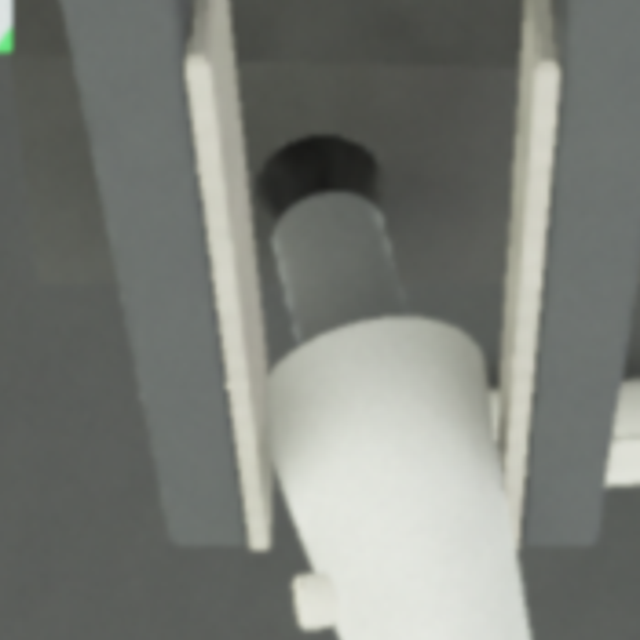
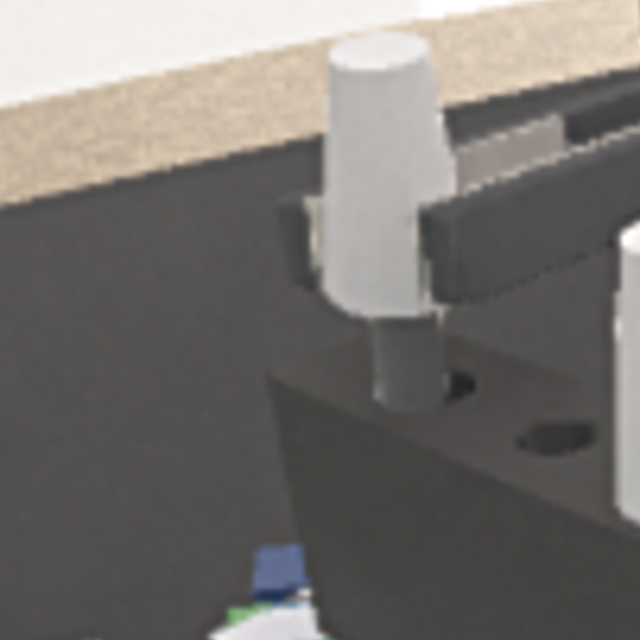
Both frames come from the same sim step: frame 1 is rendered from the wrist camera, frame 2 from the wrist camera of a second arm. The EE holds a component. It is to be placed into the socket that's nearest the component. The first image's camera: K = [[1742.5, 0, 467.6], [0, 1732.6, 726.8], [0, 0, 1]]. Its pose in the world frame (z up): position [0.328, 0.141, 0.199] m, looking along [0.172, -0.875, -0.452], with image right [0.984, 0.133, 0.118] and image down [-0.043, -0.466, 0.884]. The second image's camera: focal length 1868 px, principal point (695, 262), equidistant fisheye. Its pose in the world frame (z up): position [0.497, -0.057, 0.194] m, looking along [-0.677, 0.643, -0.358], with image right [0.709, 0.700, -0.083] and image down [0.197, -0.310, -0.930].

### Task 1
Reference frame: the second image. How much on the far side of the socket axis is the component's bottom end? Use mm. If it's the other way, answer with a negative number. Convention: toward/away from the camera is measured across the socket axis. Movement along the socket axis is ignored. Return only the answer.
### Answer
-2.5
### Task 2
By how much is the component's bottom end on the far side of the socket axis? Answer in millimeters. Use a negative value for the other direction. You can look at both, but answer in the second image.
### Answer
-2.5
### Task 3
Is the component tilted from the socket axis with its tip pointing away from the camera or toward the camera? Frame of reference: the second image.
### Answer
away
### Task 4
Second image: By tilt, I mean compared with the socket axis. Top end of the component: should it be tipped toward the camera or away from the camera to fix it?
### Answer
away
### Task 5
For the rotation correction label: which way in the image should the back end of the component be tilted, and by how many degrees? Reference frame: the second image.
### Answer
Left, 2°
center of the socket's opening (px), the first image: (321, 184)
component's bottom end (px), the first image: (326, 229)
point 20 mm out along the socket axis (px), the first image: (346, 413)
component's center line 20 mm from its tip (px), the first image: (389, 461)
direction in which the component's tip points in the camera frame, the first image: [-0.24, -0.89, 0.38]
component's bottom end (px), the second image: (414, 394)
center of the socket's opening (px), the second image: (438, 387)
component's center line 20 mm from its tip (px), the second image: (396, 233)
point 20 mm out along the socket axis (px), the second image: (413, 218)
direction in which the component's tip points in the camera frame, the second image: [0.02, 0.88, 0.48]
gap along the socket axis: 0.7 mm
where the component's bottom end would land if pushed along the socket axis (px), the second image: (415, 400)
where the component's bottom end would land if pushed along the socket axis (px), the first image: (326, 222)
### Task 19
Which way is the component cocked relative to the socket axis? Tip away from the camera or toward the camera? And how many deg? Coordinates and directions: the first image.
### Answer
toward, 4 degrees
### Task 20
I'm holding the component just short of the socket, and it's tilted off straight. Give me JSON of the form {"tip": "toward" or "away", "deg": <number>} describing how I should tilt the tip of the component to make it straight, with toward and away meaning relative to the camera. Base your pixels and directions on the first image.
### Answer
{"tip": "away", "deg": 4}
